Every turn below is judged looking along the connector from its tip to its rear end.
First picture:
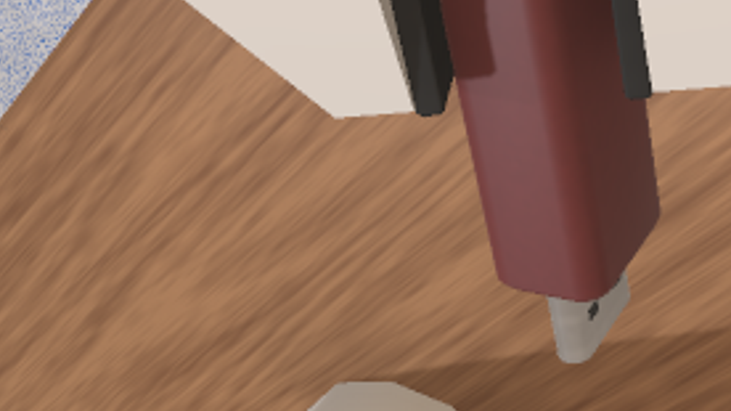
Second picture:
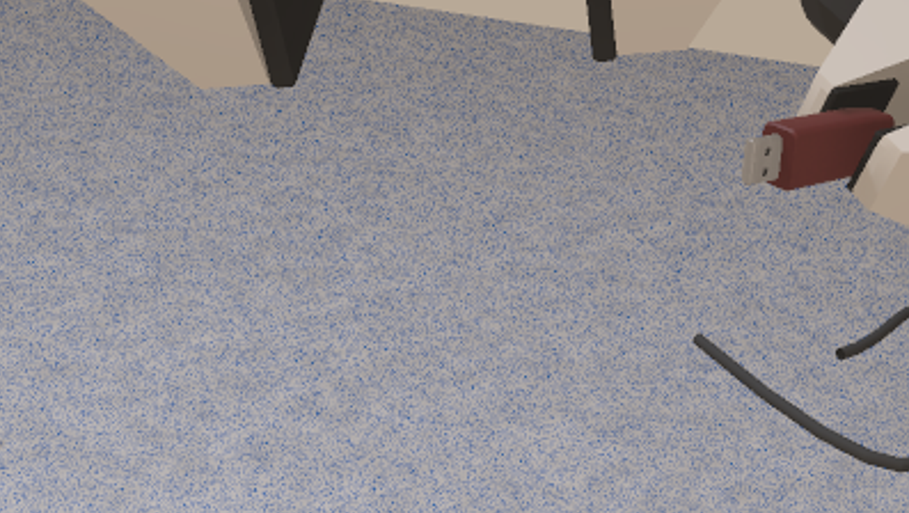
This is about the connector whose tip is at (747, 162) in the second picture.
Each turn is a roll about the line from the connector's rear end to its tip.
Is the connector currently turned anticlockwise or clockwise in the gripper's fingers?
Anticlockwise
